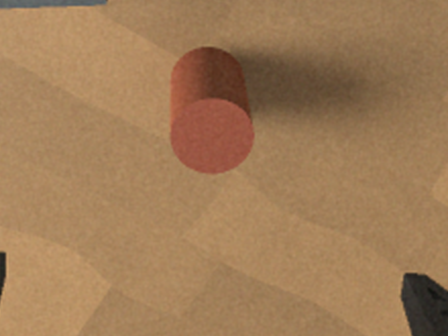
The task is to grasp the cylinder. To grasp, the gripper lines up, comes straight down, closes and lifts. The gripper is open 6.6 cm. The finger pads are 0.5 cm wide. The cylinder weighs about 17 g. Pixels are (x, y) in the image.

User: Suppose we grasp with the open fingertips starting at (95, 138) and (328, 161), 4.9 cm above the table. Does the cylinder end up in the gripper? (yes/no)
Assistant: no
